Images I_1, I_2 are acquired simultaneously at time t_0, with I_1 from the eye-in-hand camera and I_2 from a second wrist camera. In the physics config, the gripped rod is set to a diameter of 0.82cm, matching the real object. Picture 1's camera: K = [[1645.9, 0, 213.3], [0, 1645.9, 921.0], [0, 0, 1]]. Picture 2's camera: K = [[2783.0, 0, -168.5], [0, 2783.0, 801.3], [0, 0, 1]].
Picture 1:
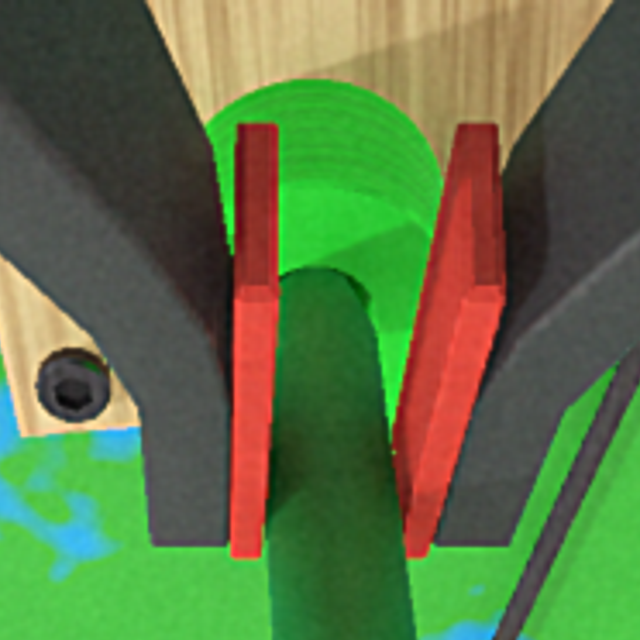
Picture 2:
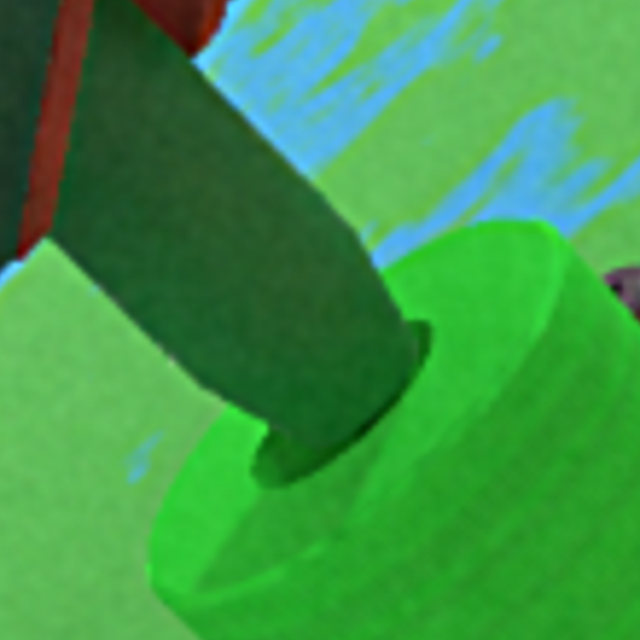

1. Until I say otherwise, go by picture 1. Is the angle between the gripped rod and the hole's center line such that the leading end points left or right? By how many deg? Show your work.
Leading end at (312, 304)
30 mm back along its center line: (341, 616)
If it were straight, that would be at (331, 599)
The difference has a component of 9.7 px right
At about 17.47 px/mm, that's 9.7 / 17.47 = 0.6 mm
Its rear end leans asin(0.6 / 30) = 1° that way, so its leading end points left
Answer: Left, 1°

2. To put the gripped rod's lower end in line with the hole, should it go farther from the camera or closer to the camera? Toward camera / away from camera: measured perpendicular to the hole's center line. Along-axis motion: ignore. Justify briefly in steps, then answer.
Picture 1: leading end at (312, 304), hole at (312, 326)
Picture 2: leading end at (361, 393), hole at (340, 403)
Let g be the gap along the axis, d the offset away from picture 1's camera, and s the offset to the right in picture 1
s ≈ 0.1 mm
In picture 1 it looks -1.4 mm out along the axis: 0.54 g + 0.84 d = -1.4
In picture 2 it looks -0.3 mm out along the axis: 0.94 g + 0.3 d - 0.17 s = -0.3
Solving: g = 0.3 mm, d = -1.9 mm
Answer: Farther

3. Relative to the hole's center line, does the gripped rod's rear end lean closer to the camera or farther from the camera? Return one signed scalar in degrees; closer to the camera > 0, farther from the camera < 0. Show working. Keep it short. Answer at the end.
If it were straight, the gripped rod would be seen about 32° from end-on
It's seen about 34° from end-on
Its rear end leans 34 - 32 = 2° farther from the camera, so its leading end points closer to the camera
Answer: -2

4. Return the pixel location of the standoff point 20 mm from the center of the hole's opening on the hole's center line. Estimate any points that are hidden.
(324, 510)

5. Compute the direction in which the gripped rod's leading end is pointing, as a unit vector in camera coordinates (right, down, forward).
[-0.02, -0.82, 0.58]

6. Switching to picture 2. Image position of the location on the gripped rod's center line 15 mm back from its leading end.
(88, 121)

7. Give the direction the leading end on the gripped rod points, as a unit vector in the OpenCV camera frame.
[0.72, 0.63, 0.28]

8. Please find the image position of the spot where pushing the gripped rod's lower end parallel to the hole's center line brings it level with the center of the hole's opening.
(366, 399)

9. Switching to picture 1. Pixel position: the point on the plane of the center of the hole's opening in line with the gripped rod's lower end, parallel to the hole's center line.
(311, 302)
